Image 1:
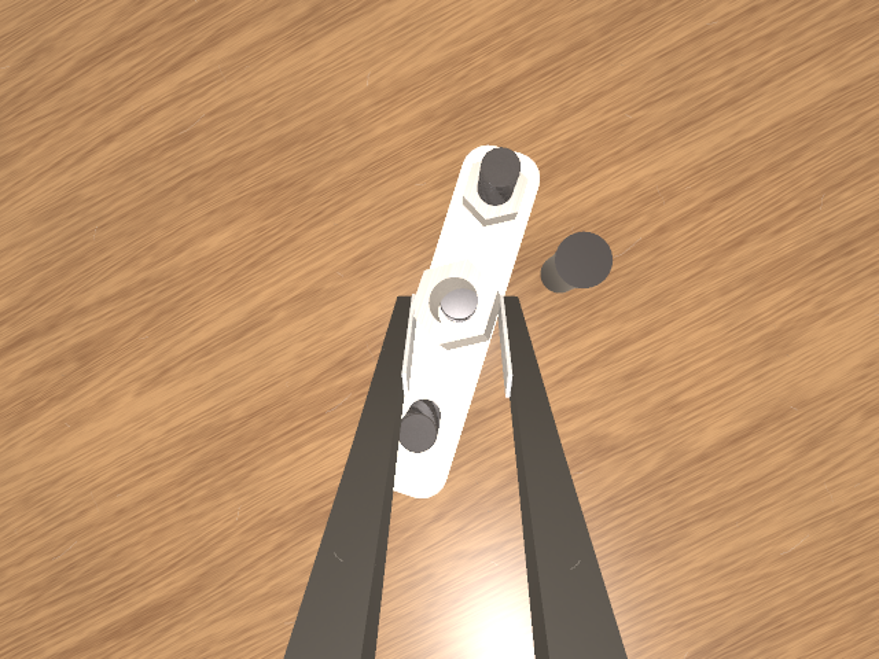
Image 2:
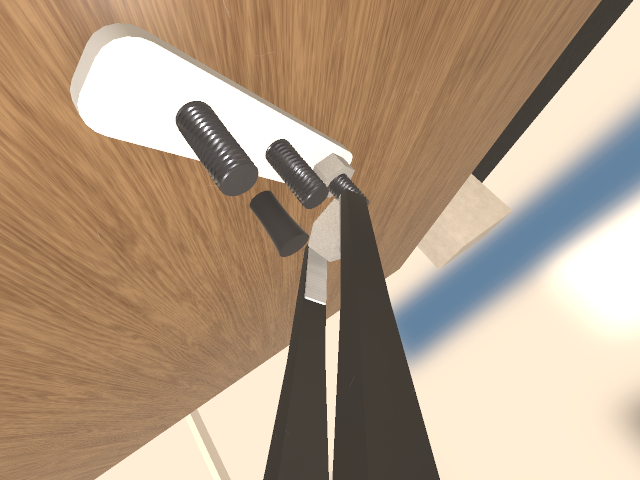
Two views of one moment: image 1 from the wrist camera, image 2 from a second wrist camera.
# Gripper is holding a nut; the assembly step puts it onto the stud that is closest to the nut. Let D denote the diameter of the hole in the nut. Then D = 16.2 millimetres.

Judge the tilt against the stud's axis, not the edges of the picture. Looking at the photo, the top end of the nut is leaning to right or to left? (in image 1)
left
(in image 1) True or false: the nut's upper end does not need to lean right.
false
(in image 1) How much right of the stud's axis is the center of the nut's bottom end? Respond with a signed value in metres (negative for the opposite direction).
0.0006
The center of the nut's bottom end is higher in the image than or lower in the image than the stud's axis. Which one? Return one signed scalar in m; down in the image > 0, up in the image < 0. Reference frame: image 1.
0.0049
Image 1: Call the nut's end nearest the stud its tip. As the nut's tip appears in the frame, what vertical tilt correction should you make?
Tip tilted up
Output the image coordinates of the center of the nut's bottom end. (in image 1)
(460, 310)
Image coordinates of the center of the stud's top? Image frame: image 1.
(459, 299)
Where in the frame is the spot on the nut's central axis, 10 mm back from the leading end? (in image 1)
(455, 303)
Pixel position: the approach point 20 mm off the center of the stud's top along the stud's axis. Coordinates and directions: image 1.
(459, 295)
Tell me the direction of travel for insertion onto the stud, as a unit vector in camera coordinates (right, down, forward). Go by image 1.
[0.05, 0.01, 1.00]
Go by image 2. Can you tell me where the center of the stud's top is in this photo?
(317, 198)
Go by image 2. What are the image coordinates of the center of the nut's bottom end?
(327, 222)
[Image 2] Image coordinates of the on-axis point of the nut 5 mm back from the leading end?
(335, 227)
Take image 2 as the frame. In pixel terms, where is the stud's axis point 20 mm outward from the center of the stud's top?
(340, 227)
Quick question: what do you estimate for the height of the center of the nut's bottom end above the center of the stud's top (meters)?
0.0146
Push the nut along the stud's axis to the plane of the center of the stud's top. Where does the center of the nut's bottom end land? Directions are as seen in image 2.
(309, 200)
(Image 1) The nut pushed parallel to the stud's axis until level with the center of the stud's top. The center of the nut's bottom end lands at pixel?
(460, 312)
